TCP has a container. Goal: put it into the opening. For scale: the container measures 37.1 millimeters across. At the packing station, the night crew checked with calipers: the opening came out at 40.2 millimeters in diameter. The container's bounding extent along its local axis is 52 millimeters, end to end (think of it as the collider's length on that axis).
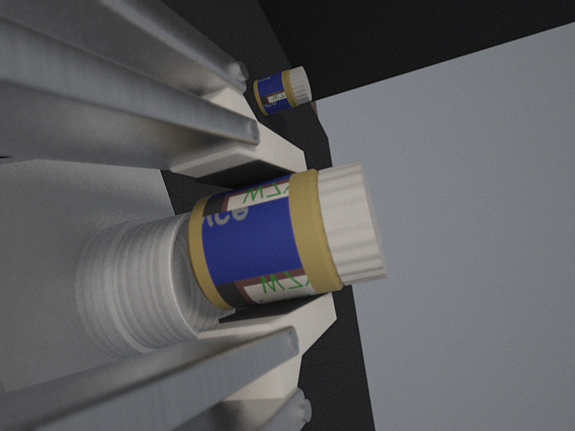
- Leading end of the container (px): [213, 253]
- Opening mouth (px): [208, 274]
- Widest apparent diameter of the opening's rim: 123 px
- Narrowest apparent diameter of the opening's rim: 61 px
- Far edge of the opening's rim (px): [233, 267]
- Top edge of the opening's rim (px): [197, 214]
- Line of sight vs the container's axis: 64 deg
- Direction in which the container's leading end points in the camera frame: [-0.94, 0.22, 0.25]
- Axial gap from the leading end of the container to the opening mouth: 4.1 mm
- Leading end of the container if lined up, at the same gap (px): [219, 271]
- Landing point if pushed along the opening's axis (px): [202, 256]

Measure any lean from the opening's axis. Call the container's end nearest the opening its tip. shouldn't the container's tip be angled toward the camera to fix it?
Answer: no

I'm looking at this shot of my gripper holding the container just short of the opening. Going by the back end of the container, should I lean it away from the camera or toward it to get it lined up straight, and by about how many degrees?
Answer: Toward the camera, 2°

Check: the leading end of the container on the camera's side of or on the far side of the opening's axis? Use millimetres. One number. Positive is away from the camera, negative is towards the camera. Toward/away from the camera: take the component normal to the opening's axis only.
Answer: -1.5
